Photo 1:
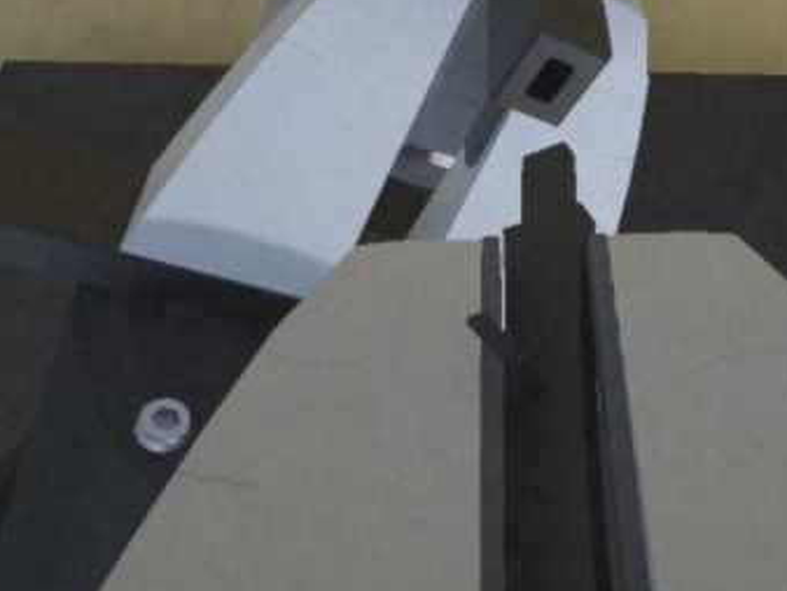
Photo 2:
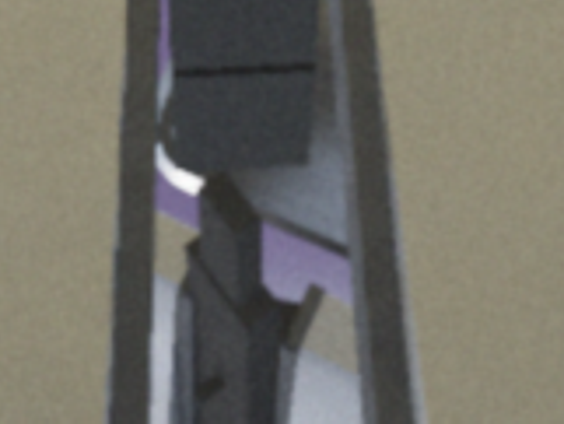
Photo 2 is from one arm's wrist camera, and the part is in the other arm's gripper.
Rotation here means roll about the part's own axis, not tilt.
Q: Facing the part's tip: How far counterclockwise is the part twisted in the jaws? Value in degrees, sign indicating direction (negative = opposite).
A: -28
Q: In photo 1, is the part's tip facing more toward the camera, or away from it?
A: Away
